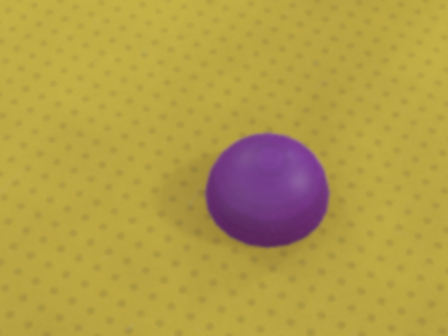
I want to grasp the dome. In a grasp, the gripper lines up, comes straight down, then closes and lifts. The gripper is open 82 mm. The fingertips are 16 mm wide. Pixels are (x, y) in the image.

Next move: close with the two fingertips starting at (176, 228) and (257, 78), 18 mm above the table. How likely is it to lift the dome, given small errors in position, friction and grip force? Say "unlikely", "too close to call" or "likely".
unlikely
